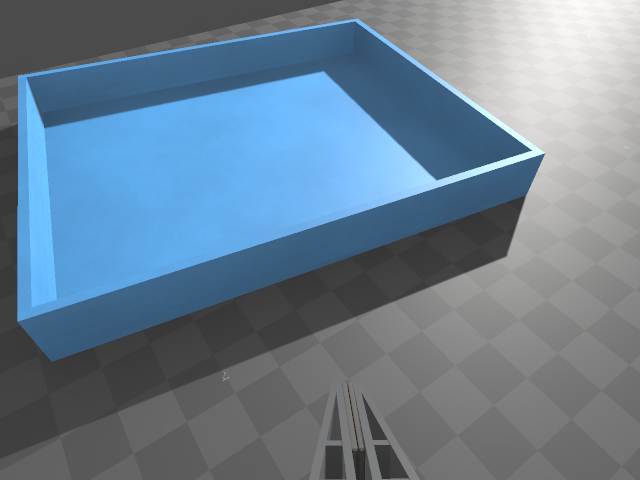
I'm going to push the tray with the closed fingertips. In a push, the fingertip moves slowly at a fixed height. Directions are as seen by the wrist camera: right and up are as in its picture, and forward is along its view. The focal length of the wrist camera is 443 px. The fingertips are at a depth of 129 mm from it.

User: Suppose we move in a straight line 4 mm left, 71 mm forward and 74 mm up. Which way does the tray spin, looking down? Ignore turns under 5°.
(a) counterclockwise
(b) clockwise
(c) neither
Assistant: a

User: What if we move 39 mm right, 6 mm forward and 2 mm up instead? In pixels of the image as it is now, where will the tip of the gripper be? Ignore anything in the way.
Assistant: (474, 390)

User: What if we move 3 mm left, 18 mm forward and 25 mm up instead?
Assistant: (334, 310)
